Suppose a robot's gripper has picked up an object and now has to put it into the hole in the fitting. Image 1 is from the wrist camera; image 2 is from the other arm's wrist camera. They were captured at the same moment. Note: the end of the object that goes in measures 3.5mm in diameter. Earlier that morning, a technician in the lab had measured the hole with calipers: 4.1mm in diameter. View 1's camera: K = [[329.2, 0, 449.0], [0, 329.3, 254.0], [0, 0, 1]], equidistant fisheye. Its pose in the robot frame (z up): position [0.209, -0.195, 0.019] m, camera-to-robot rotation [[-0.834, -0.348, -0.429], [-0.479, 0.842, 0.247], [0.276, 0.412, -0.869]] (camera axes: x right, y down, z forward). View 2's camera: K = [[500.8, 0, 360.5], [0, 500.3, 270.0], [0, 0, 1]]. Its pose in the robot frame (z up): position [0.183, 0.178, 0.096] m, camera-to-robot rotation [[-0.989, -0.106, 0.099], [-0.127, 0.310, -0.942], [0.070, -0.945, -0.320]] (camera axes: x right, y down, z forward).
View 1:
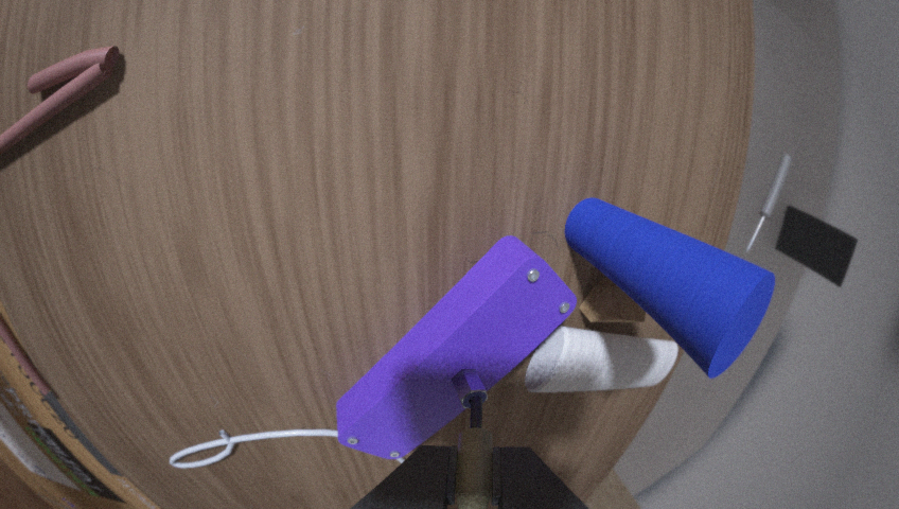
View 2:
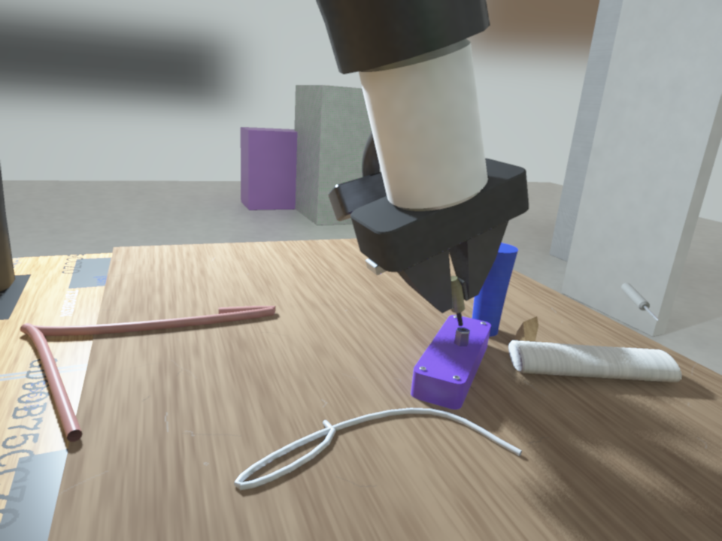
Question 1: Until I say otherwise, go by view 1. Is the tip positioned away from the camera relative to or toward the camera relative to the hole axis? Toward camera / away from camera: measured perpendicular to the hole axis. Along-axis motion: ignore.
Toward
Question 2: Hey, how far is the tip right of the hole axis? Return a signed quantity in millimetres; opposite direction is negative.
0.8
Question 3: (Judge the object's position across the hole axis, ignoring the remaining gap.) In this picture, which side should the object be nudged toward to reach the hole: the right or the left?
It should be nudged toward the left.
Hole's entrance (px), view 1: (474, 399)
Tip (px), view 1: (476, 398)
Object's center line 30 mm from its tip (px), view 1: (473, 486)
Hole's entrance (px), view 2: (463, 329)
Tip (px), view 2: (460, 325)
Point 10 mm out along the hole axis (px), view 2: (465, 316)
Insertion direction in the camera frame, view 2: [-0.07, 0.94, 0.32]
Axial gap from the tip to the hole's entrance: 1.8 mm
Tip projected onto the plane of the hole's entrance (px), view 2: (460, 327)
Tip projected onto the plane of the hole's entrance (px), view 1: (474, 394)
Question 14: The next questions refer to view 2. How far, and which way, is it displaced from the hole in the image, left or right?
1.9 mm left
